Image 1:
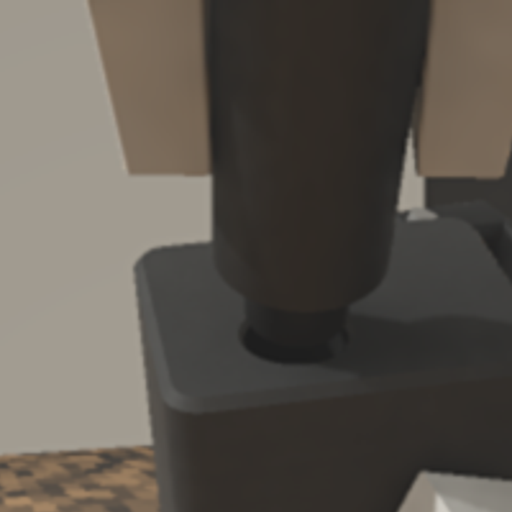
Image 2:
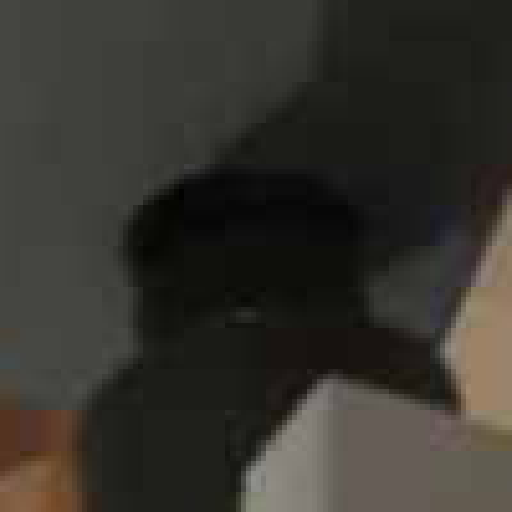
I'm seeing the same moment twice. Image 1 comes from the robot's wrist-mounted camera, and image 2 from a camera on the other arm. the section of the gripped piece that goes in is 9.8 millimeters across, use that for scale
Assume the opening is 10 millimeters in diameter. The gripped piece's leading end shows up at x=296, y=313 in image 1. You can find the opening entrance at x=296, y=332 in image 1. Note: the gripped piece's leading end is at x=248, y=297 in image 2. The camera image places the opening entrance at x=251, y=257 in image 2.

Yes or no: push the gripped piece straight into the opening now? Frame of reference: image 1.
No. Swing the gripped piece's back end 3.1° to the left and 9.3° further from the camera, pivoting on its tip. Then push it straight in.
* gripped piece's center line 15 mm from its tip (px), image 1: x=307, y=164
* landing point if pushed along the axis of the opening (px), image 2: x=251, y=257
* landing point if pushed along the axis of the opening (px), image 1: x=296, y=333

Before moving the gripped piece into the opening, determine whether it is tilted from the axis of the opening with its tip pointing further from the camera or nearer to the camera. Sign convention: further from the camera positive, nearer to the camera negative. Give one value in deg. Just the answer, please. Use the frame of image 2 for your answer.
-0.3
